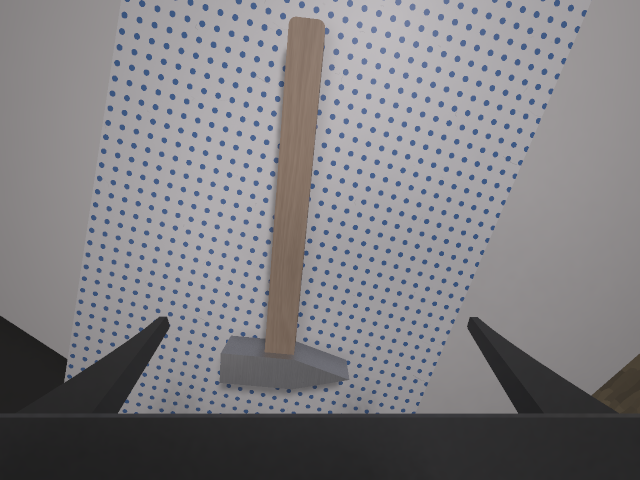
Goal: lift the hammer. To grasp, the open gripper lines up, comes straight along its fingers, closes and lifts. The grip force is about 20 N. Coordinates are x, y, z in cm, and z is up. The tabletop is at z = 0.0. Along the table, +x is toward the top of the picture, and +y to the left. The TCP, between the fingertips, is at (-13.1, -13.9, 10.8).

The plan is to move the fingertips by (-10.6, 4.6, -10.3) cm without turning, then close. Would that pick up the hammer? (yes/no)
no
